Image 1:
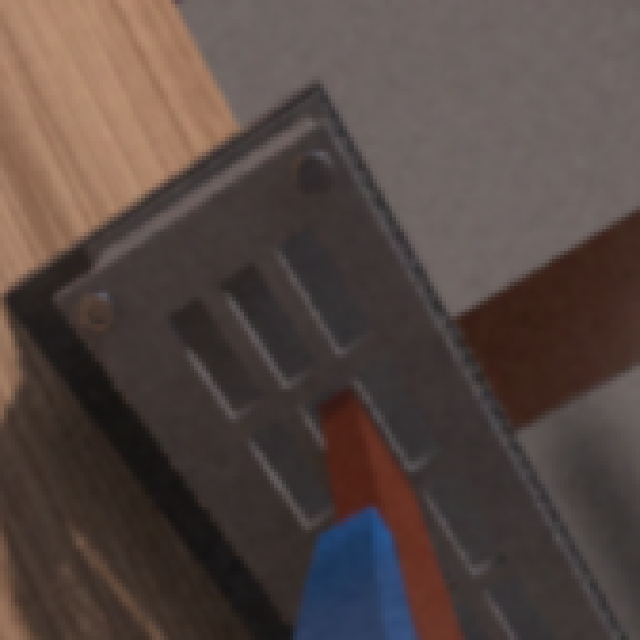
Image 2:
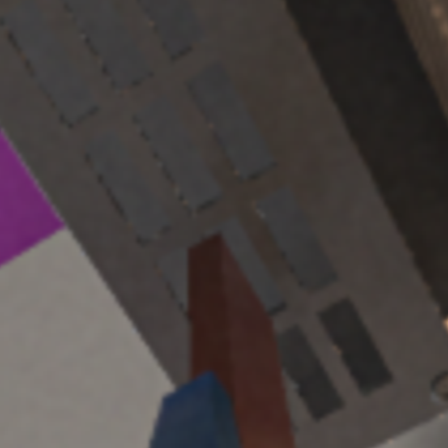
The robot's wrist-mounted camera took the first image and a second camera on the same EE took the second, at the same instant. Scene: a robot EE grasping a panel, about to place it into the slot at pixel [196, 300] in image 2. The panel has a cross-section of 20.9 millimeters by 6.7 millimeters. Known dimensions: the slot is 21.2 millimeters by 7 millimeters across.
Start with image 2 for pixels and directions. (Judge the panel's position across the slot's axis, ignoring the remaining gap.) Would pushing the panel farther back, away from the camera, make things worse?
No
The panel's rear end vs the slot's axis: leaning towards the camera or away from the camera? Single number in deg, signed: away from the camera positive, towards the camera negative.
+2
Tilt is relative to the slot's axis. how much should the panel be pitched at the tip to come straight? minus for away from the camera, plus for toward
-2°
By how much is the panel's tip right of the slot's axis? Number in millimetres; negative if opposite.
+6.8
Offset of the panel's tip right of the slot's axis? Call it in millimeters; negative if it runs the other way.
+6.8
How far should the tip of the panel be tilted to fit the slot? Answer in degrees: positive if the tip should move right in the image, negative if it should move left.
-2°
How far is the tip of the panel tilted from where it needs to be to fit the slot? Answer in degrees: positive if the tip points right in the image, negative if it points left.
+2°
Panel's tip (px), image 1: x=364, y=444
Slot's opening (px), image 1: x=399, y=415
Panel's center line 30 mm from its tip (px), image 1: x=382, y=511
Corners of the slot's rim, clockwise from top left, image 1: x=351, y=375, x=386, y=354, x=445, y=453, x=410, y=472
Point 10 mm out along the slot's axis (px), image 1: x=404, y=436
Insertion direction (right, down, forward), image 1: [-0.02, -0.51, 0.86]
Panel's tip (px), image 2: x=230, y=285
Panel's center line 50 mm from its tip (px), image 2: x=245, y=416
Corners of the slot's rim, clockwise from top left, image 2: x=152, y=264, x=184, y=245, x=239, y=334, x=208, y=352
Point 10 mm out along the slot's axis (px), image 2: x=199, y=320
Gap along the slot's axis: 3.1 mm
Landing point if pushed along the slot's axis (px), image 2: x=229, y=279
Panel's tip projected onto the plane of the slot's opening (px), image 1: x=363, y=437
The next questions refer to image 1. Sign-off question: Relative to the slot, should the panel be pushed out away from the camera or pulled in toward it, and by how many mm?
In toward the camera, 2.6 mm
